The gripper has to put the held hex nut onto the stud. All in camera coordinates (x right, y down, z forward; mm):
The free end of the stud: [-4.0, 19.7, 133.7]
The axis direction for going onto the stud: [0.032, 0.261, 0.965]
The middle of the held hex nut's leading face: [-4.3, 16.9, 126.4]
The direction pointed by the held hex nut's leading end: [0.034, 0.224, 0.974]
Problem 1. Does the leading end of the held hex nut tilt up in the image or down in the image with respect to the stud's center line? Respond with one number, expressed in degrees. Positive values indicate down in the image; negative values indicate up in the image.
-2
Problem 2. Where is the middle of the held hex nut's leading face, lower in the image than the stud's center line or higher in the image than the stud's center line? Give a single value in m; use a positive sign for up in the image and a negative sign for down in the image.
+0.0008
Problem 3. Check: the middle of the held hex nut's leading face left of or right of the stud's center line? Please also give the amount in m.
0.0000 m
